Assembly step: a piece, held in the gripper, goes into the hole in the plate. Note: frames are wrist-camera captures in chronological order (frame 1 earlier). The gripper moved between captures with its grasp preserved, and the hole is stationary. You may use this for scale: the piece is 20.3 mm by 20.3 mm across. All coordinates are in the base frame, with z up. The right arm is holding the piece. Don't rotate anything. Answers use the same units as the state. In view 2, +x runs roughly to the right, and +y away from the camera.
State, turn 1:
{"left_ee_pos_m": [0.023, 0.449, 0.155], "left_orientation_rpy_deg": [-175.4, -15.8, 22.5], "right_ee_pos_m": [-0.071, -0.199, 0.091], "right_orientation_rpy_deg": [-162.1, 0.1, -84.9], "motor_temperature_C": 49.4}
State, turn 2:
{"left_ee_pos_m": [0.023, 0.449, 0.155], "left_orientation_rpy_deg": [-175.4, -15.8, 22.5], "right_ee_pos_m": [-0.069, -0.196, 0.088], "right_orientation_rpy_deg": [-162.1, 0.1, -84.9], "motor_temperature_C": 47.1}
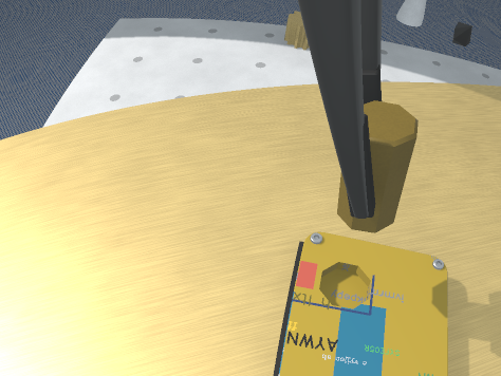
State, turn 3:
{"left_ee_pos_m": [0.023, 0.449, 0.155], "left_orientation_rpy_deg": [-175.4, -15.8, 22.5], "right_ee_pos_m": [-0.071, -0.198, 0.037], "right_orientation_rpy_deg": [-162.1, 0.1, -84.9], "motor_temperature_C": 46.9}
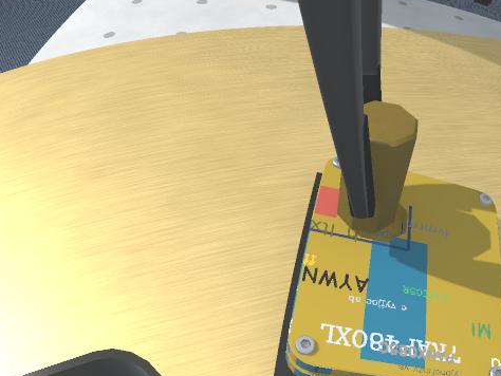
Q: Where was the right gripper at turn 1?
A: [-0.071, -0.199, 0.091]
